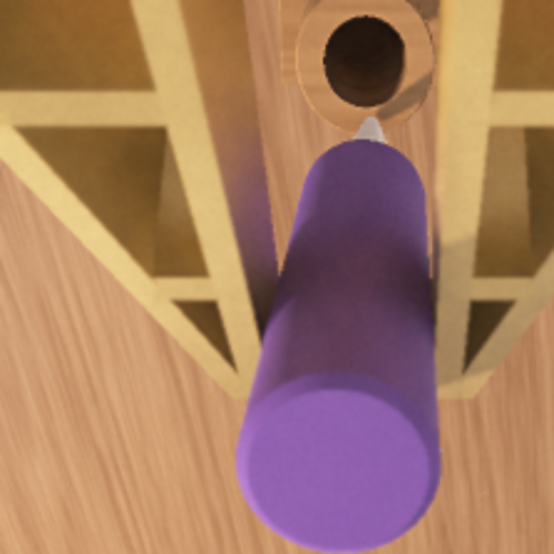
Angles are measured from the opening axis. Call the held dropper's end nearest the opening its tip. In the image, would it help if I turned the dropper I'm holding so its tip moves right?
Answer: No

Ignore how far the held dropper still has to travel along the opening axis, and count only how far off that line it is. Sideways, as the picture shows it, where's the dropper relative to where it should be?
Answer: Too far right

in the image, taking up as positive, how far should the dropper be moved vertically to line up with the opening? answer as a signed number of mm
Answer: +9.0 mm
